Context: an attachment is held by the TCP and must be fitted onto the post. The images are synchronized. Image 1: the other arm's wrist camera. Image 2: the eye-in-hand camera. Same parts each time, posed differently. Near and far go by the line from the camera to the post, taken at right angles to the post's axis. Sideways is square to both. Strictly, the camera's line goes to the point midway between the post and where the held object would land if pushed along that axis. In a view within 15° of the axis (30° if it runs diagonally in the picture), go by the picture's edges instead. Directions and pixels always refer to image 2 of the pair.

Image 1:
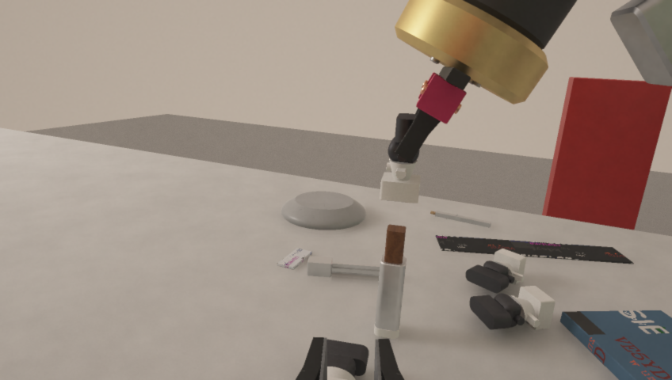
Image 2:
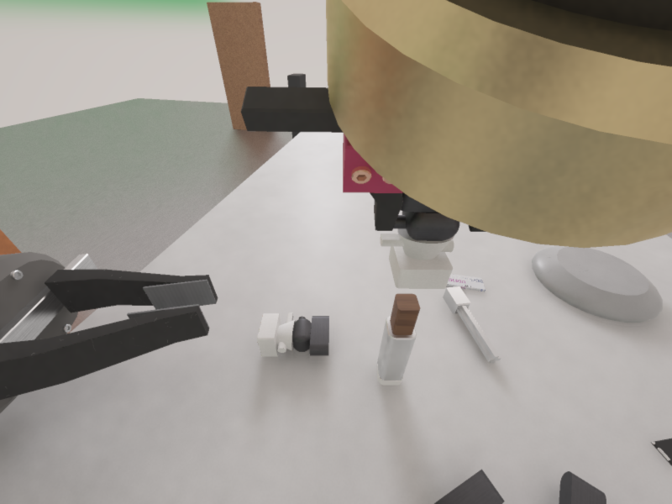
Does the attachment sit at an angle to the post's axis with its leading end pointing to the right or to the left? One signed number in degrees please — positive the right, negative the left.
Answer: 0.0
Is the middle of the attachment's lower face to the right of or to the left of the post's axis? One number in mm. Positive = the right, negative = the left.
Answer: 0.0
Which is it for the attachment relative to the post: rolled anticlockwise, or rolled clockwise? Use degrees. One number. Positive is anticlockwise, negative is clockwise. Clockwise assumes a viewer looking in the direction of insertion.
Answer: 0.0
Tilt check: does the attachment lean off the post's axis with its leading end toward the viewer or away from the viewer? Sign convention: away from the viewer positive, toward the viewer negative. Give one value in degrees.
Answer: 0.0
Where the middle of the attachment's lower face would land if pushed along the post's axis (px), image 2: [407, 301]

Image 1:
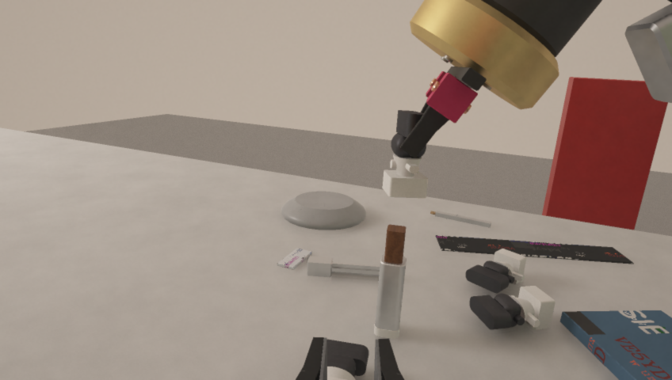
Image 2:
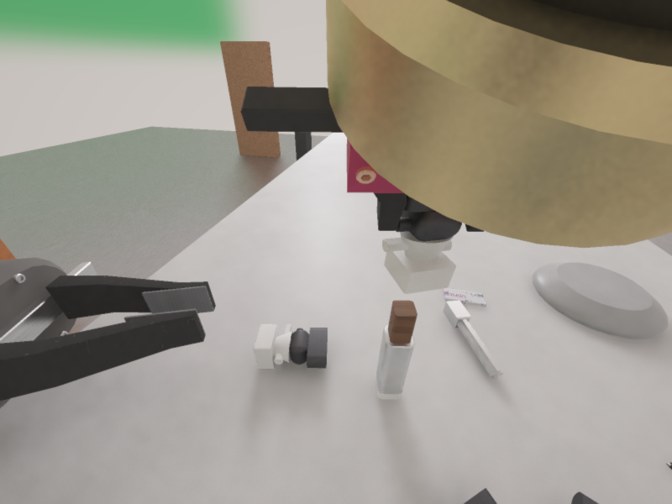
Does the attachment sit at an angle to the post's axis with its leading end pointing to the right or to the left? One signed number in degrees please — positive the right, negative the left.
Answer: -2.5
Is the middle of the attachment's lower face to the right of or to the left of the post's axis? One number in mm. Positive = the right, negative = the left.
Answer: 1.3
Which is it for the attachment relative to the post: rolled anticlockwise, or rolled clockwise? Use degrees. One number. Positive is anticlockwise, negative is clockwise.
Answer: 16.1
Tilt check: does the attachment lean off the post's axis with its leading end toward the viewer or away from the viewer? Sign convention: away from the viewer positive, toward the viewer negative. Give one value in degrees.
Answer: -1.0
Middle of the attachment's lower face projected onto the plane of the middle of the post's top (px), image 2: [406, 311]

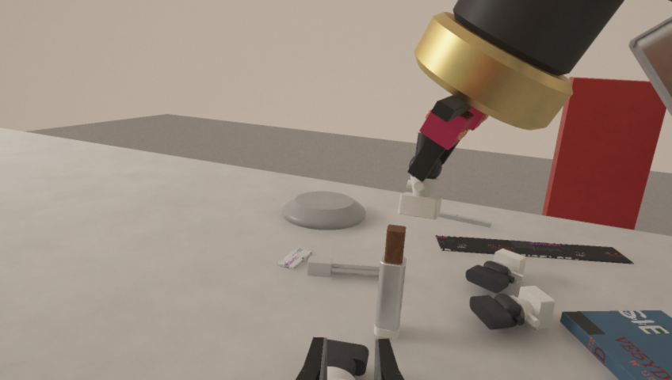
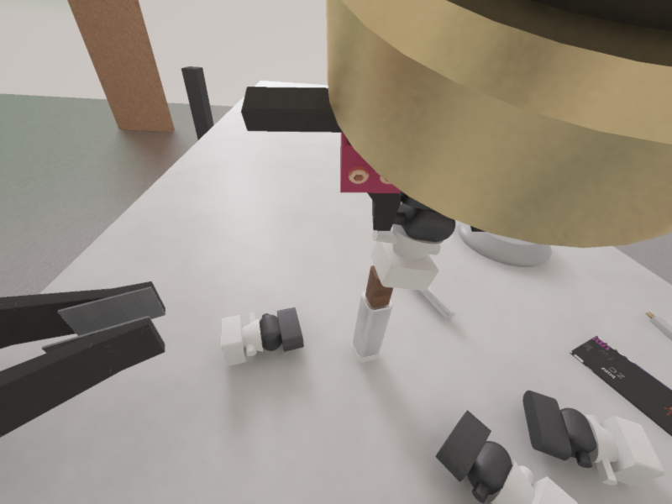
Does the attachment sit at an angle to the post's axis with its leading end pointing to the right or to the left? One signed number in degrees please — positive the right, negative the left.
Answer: -10.3
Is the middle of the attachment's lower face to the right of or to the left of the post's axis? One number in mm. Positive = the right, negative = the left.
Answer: 6.3
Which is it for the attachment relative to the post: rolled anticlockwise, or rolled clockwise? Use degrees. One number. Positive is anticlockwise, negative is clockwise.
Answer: -8.7
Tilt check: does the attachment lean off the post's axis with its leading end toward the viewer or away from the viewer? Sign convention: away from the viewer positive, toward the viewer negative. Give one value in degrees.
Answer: -5.3
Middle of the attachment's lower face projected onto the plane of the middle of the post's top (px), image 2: [392, 288]
